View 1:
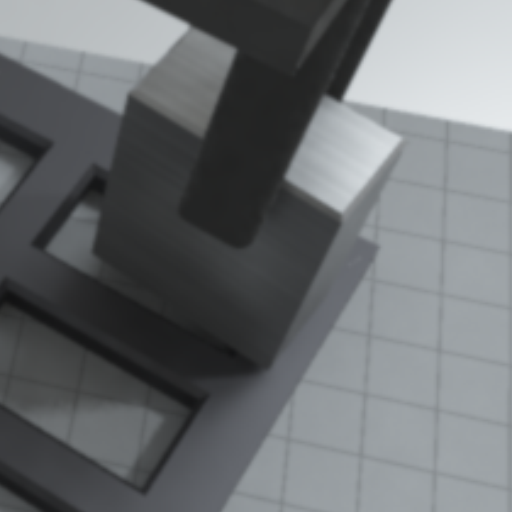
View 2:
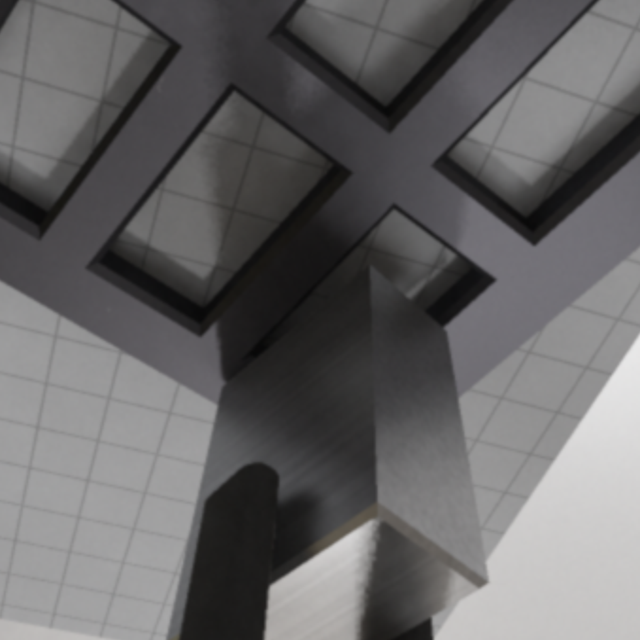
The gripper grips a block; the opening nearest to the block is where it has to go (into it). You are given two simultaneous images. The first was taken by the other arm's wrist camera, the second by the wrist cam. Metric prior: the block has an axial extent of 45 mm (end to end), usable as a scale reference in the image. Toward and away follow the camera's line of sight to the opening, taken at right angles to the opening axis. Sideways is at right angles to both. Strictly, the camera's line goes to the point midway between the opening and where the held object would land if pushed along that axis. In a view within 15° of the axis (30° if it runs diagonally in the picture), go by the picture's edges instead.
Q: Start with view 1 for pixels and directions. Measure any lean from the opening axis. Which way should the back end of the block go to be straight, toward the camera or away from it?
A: Away from the camera, by 2°.

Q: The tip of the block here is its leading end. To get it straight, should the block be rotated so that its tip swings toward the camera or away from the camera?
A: Toward the camera

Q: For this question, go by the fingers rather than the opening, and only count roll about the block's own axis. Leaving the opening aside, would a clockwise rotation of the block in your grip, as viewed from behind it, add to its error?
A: Yes

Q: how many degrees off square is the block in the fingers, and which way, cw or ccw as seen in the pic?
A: 5° cw

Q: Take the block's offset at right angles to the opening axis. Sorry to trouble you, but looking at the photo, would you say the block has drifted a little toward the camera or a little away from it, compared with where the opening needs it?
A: toward

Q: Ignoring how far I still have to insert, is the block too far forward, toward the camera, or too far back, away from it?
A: It's too far forward.

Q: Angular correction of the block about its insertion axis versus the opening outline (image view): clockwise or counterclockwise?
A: counterclockwise

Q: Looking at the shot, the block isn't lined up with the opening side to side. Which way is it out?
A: Right
